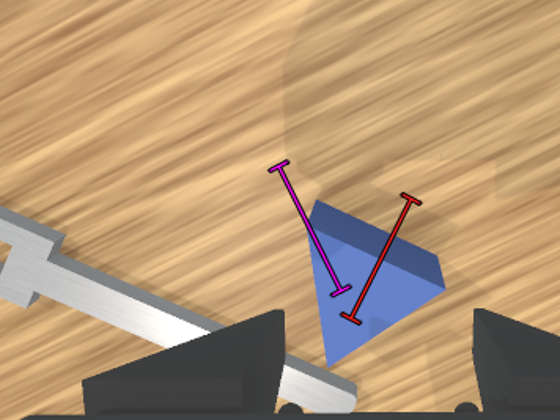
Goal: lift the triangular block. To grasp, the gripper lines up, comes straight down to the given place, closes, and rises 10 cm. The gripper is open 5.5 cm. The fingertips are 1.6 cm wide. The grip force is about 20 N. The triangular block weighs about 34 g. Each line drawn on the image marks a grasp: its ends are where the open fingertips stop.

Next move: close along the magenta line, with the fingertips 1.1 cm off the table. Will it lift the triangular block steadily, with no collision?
No
